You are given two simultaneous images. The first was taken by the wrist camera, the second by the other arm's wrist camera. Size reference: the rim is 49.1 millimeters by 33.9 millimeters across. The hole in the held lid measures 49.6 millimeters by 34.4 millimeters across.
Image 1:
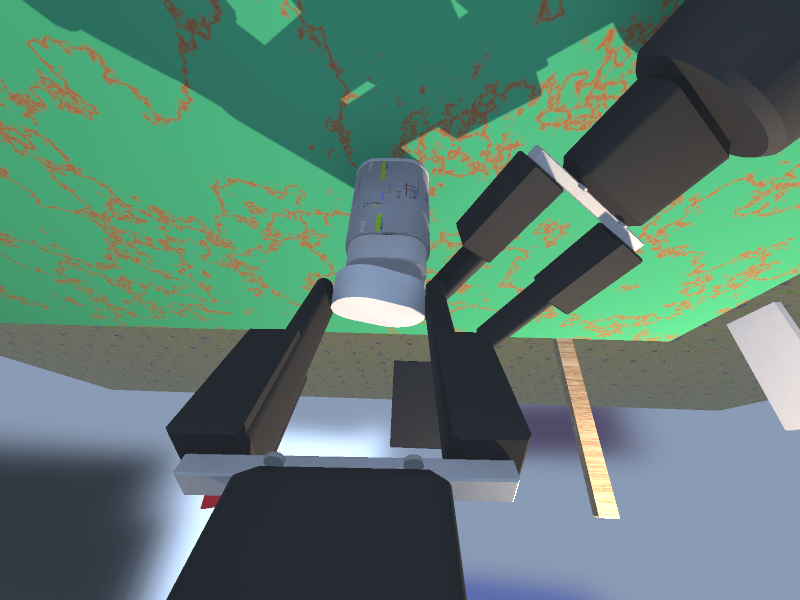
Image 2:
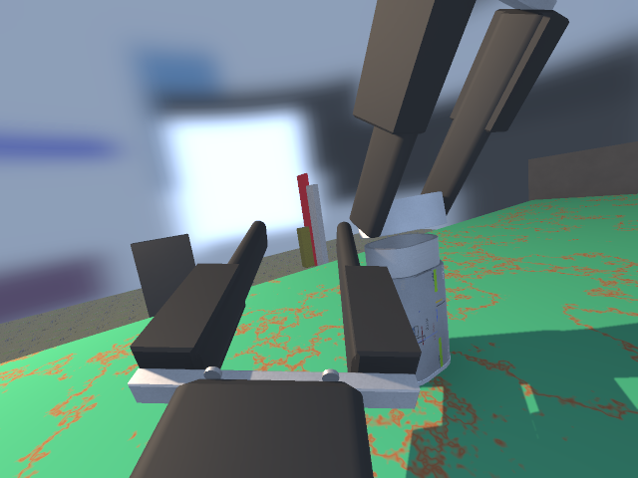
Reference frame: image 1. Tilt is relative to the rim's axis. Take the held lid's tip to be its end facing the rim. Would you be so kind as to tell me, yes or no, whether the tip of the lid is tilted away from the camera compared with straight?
No

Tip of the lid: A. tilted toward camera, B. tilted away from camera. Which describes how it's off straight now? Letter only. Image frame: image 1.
A

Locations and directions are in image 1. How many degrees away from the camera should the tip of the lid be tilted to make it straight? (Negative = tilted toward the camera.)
7.5°

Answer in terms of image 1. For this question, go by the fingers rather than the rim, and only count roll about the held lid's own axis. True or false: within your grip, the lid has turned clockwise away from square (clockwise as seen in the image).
True

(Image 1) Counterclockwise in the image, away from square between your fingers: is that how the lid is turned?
No

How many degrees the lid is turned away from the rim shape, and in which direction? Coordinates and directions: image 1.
27.4° clockwise

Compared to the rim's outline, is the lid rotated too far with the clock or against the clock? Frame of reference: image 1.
with

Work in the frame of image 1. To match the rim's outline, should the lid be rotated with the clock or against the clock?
against

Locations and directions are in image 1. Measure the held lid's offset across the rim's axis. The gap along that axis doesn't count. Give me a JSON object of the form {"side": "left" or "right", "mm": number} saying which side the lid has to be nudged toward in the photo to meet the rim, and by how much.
{"side": "right", "mm": 2.5}

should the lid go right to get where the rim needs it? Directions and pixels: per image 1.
yes

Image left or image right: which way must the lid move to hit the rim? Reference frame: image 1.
Image right
